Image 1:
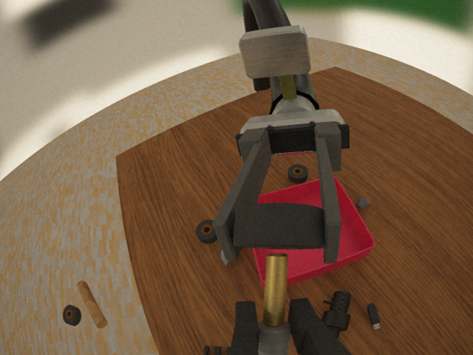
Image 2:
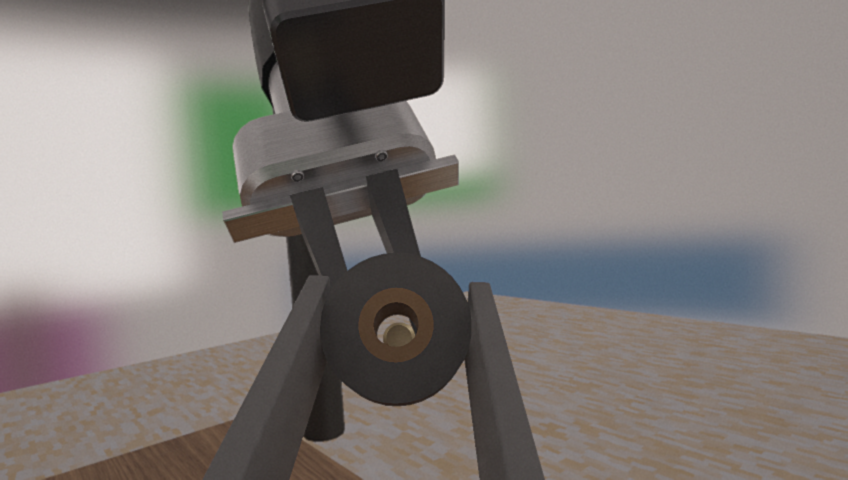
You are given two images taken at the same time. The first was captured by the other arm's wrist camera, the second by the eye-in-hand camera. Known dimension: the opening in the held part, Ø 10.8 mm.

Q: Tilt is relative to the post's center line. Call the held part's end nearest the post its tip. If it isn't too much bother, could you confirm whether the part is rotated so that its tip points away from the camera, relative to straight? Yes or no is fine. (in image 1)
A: No
